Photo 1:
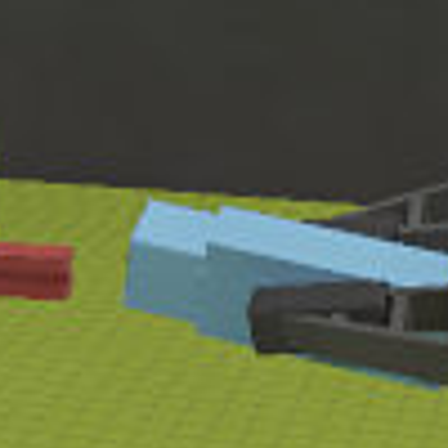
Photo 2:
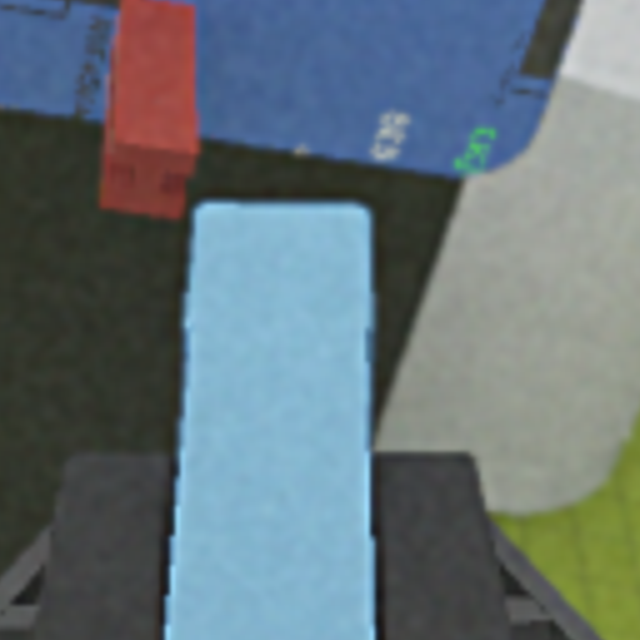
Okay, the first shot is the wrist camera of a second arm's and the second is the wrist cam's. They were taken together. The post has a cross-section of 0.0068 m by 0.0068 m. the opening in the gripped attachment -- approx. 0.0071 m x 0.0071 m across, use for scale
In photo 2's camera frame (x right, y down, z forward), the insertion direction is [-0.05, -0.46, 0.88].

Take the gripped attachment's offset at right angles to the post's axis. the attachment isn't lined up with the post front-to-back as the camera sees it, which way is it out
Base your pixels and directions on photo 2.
back, away from the camera

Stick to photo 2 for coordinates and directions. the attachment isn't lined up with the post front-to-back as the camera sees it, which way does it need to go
forward, toward the camera

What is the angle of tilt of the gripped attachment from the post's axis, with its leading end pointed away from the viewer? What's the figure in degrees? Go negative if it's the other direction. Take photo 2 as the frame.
-9

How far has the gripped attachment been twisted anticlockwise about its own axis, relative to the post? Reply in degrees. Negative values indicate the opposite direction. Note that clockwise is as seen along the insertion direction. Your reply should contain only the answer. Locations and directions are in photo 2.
13

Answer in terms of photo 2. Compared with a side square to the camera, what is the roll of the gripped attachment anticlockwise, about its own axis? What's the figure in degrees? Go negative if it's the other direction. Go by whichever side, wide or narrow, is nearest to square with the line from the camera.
1

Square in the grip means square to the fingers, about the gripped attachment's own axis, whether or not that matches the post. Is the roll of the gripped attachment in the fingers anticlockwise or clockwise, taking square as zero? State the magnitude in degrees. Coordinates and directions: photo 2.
0°

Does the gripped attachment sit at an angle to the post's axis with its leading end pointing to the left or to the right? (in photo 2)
right

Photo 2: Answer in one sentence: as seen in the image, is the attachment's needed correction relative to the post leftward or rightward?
Its needed correction is leftward.

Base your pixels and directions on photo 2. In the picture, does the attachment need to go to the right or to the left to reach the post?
It needs to go to the left.
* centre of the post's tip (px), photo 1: (69, 273)
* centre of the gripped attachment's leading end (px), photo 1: (135, 252)
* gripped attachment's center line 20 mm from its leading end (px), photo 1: (261, 281)
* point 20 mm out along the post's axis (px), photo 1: (200, 281)
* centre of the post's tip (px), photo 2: (147, 180)
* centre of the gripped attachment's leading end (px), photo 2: (281, 260)
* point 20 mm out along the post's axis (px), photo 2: (143, 353)
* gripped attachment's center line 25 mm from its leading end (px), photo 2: (273, 555)
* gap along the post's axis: 8.5 mm
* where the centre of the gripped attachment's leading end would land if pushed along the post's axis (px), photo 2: (275, 193)
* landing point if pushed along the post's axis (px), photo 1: (82, 249)
